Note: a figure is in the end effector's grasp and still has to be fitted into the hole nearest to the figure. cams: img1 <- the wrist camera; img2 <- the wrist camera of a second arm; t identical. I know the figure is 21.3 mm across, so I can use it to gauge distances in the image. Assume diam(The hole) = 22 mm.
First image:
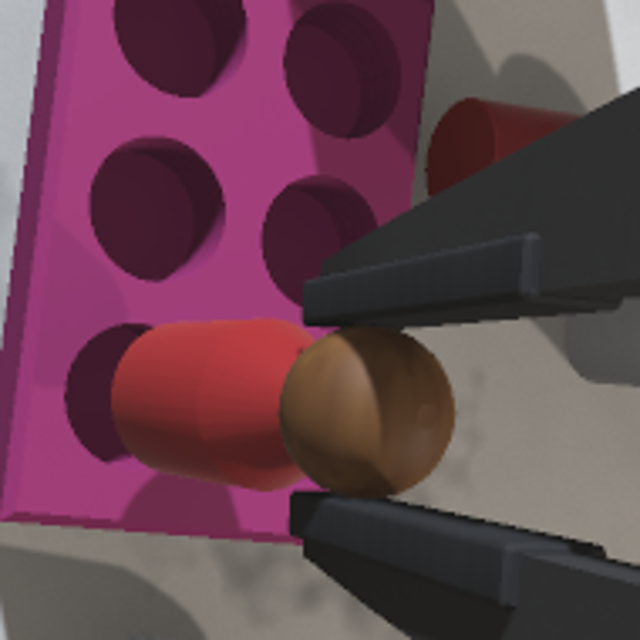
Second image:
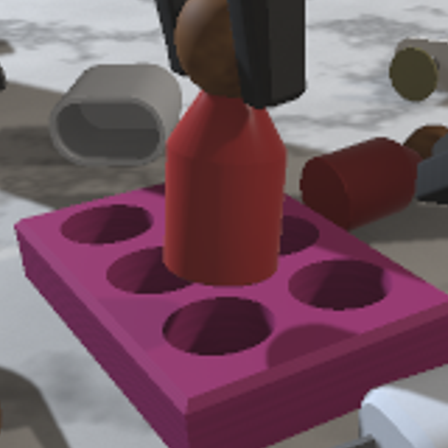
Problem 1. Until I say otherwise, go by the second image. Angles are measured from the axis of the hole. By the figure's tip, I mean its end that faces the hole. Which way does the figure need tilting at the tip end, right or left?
Right
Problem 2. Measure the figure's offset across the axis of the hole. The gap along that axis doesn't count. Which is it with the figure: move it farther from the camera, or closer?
Move it closer to the camera, 0.9 mm.
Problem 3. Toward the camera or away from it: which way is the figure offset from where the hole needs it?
Away
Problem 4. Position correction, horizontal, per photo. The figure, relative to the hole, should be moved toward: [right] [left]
Left
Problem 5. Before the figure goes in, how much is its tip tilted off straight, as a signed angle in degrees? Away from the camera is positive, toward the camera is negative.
-4°
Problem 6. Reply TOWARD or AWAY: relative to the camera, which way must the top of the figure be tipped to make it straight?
TOWARD
